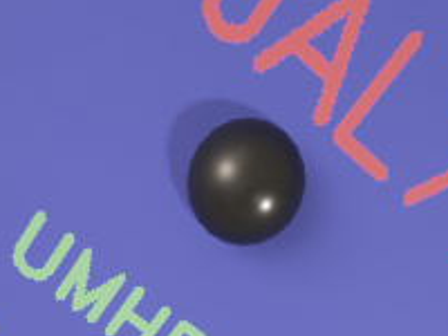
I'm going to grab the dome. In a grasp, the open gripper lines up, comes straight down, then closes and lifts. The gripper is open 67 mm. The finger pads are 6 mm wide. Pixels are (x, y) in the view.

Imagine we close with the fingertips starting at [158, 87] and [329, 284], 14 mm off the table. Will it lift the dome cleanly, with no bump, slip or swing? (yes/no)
no
